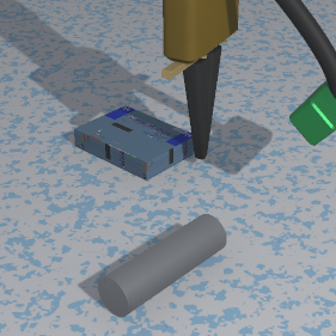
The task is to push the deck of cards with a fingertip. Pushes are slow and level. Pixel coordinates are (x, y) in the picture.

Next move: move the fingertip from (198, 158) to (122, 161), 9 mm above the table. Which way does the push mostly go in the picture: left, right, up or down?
left

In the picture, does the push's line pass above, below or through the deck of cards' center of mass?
Below it

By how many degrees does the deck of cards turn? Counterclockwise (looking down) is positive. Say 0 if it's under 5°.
-31
